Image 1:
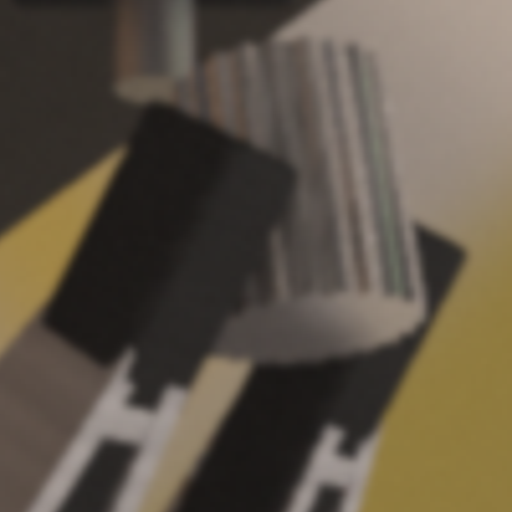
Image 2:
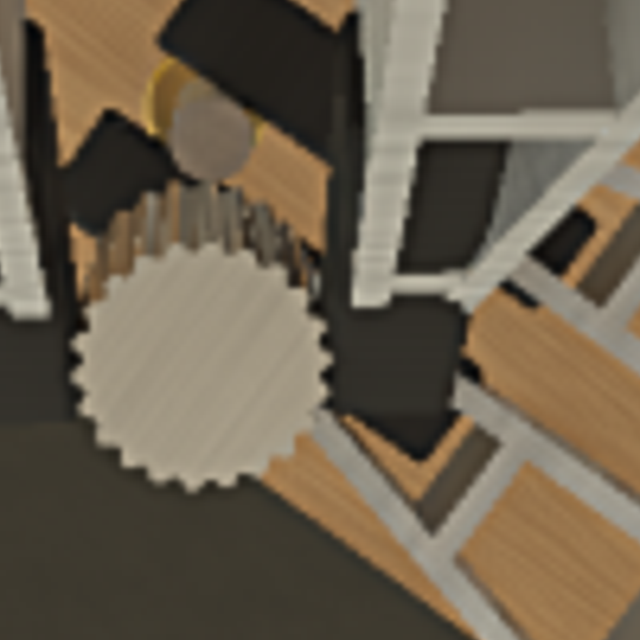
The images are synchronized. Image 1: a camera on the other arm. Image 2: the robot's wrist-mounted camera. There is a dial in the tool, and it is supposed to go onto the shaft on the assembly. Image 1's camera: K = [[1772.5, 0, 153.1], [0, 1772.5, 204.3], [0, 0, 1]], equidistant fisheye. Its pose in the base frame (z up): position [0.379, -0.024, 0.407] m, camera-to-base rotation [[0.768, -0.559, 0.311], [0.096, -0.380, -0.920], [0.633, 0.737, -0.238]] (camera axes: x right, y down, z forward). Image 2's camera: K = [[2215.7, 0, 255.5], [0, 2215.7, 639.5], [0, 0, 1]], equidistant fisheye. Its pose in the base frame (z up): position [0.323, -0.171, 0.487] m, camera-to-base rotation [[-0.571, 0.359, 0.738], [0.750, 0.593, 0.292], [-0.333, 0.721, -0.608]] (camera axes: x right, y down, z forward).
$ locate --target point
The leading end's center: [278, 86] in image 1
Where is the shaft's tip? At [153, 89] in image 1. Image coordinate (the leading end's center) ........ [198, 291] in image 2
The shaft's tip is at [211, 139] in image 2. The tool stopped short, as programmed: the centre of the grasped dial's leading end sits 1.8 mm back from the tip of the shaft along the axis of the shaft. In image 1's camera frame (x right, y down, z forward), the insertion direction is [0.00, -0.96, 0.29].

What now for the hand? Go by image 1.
Tilt the dial's back end 6 deg left and 4 deg away from the camera, pivoting on its leading end. Shift the dial 9.7 mm left and 5.1 mm away from the camera. Then guide it straight on.
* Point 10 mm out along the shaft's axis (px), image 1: [153, 210]
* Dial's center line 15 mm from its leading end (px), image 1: [304, 271]
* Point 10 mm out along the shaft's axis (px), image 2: [213, 147]
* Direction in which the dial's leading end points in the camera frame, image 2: [-0.03, -0.40, 0.92]
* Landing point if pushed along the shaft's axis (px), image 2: [198, 288]
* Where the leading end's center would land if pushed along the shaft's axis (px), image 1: [277, 64]
